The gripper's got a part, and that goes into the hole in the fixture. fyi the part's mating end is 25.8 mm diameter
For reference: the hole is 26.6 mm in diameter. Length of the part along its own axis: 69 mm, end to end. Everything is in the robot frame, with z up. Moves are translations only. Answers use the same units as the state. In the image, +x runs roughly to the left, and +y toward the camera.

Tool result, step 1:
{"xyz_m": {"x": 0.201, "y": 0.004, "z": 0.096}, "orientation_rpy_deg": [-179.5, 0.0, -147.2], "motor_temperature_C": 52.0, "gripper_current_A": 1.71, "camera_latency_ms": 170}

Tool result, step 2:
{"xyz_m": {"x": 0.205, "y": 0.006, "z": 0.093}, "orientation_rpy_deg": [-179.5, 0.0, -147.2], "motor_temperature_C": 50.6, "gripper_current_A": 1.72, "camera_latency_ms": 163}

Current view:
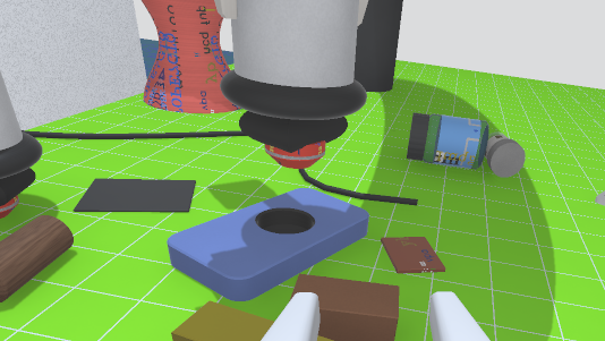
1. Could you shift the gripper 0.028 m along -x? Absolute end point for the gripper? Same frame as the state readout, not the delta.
{"x": 0.177, "y": 0.006, "z": 0.093}
